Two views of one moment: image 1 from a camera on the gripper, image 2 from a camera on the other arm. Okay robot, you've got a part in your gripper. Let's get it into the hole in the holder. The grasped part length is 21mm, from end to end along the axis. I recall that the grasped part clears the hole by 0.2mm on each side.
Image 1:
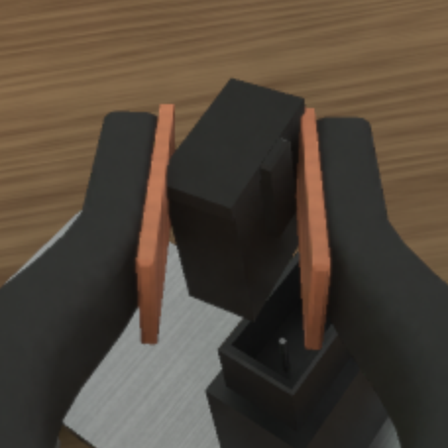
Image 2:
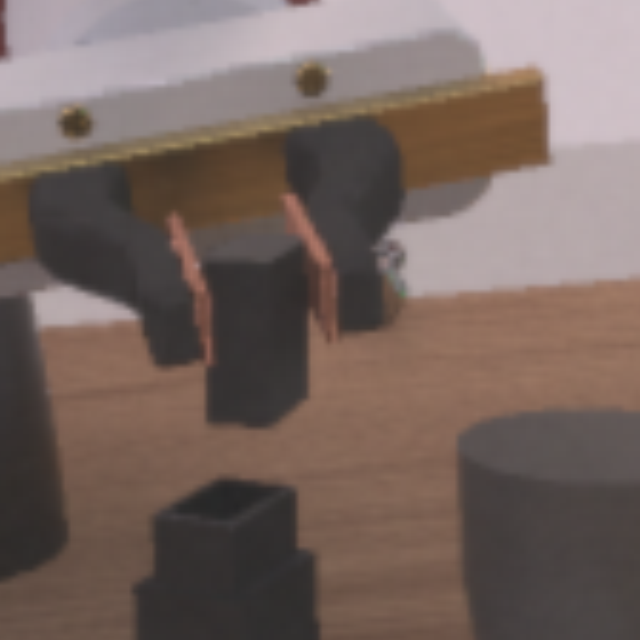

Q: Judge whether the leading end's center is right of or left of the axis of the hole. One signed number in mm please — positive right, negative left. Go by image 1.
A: -4.3
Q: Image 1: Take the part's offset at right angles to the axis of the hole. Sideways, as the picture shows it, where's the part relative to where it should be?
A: Too far left
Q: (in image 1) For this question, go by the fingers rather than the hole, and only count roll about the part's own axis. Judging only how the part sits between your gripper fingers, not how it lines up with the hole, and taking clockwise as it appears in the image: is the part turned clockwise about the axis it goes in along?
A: Yes
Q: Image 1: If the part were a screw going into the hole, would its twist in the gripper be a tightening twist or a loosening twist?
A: It would be a tightening twist of 27 degrees.
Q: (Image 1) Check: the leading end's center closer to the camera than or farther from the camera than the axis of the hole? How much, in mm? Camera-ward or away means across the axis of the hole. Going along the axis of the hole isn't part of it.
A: 1.0 mm farther
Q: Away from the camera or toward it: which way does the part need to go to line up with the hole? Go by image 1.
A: toward
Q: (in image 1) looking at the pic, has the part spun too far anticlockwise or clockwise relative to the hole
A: anticlockwise
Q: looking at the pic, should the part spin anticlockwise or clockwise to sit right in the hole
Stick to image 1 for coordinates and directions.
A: clockwise
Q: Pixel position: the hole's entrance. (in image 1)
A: (294, 317)
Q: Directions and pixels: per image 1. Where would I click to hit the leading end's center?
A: (251, 261)
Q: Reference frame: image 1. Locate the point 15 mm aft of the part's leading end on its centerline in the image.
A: (237, 177)
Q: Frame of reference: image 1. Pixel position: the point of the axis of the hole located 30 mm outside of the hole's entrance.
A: (275, 155)
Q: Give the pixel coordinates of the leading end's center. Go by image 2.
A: (258, 411)
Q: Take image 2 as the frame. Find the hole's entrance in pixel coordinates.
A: (225, 498)
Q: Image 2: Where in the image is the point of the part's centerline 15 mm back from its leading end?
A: (257, 295)
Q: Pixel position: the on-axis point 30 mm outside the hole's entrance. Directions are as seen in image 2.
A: (221, 268)
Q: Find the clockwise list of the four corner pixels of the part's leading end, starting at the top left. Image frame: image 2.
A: (206, 425), (246, 394), (309, 399), (271, 430)
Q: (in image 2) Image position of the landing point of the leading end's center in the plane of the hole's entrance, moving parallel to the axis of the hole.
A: (260, 498)
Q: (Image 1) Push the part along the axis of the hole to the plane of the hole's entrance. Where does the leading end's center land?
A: (260, 315)
